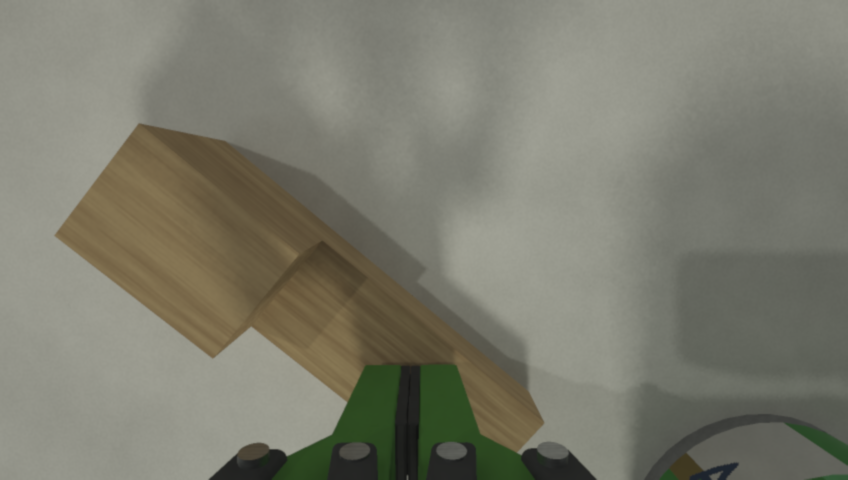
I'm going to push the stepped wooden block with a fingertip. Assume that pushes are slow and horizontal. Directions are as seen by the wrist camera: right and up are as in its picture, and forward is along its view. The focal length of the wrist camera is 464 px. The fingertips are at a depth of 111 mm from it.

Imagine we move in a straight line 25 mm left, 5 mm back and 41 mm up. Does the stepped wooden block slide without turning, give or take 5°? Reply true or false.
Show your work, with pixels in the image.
The push goes from (411, 392) to (300, 218).
In the image, it goes mostly up.
The center of mass is at (309, 296). Projected to the push's height, it's at (300, 305).
The push's line passes right of the center of mass.
Pushing up, right of the center of mass, turns it counterclockwise.
Answer: false

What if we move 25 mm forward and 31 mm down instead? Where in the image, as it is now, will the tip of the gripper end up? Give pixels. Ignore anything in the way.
(413, 472)

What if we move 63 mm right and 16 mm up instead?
(676, 324)

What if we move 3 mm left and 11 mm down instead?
(399, 440)

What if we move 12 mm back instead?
(408, 411)
